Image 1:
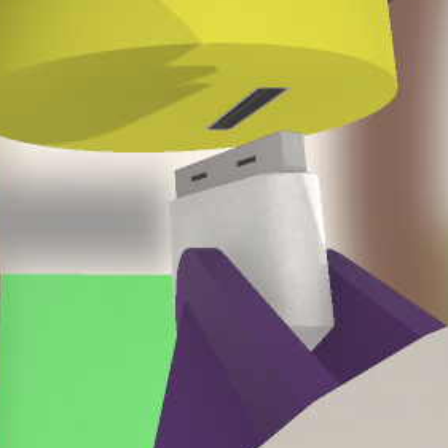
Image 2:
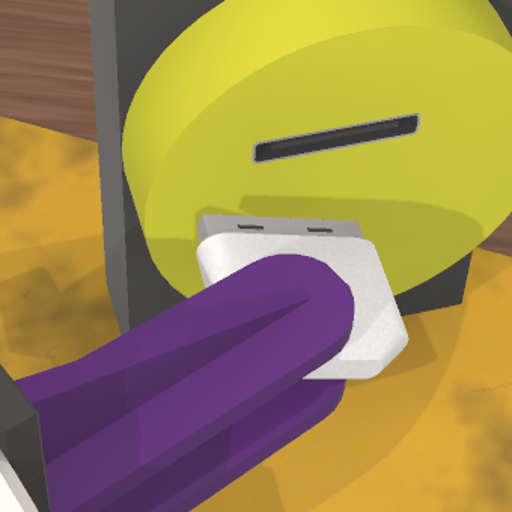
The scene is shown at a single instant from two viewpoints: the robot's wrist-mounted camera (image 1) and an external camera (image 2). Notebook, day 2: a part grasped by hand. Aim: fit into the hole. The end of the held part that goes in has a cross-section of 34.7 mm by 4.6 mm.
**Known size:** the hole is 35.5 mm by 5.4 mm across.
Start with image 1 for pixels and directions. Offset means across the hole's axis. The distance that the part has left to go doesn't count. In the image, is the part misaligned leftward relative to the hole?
Yes

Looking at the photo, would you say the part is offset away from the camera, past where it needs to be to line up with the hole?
No

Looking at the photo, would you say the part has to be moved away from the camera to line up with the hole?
Yes

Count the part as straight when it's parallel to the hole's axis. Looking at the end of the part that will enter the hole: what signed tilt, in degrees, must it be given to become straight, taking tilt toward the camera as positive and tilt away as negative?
2°

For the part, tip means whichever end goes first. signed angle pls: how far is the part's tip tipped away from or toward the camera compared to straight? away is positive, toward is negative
+2°

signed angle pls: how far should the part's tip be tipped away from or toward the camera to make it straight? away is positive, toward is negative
-2°
